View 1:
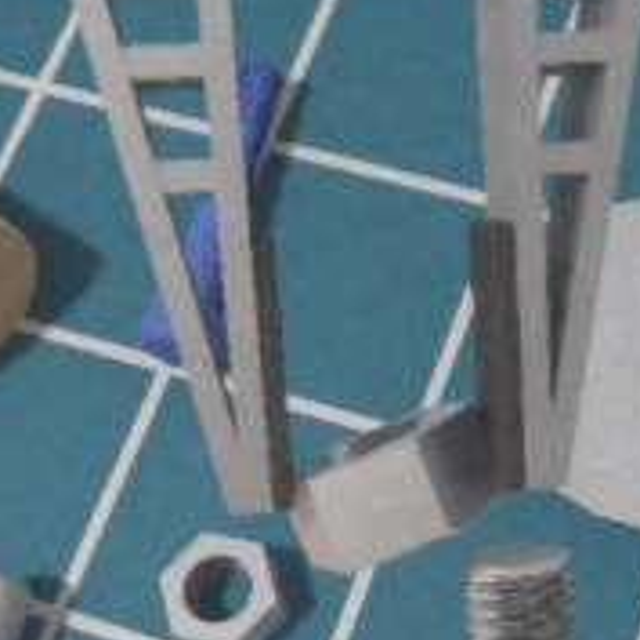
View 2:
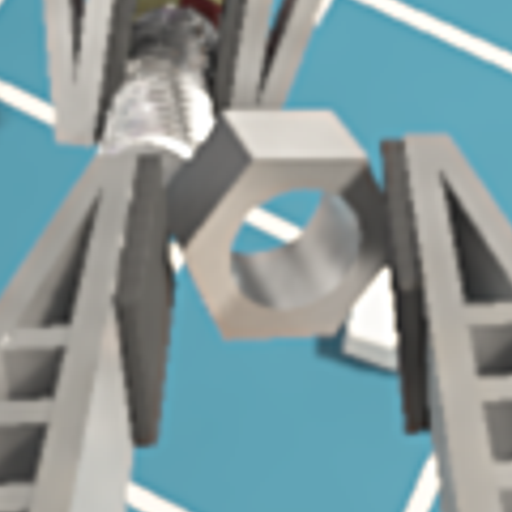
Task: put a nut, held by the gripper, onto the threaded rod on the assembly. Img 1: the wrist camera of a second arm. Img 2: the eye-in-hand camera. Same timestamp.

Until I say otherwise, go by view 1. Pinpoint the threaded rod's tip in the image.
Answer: [517, 555]

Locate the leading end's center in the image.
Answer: [410, 531]

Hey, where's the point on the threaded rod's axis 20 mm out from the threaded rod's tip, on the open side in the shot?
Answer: [507, 326]

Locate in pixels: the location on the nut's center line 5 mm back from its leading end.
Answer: [388, 478]

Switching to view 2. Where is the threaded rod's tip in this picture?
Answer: [150, 189]

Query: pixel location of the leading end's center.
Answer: [260, 196]

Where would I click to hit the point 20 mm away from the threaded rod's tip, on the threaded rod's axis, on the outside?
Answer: [130, 320]

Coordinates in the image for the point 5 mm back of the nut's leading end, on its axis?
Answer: [280, 227]

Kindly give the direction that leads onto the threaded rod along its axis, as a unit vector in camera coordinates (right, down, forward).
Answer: [0.04, -0.38, 0.93]

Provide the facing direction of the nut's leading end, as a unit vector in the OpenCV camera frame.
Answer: [-0.29, -0.39, 0.88]

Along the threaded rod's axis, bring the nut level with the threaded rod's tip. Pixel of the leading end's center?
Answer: [261, 178]

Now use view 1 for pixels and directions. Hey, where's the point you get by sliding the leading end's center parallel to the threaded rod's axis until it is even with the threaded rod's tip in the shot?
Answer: [412, 565]

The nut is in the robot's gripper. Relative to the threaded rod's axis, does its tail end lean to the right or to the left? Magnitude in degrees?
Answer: Left, 19°

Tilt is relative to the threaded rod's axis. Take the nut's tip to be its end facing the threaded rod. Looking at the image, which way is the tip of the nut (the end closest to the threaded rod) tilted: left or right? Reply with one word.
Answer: right

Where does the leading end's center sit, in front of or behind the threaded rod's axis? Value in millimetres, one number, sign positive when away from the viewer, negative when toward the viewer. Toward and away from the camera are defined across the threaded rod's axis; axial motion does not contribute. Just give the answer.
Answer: -1.8

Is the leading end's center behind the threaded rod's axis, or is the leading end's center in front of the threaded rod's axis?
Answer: In front

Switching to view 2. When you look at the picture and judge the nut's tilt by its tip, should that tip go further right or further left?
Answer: The tip should go further right.

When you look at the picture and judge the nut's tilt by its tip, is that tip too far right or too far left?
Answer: The tip is too far left.
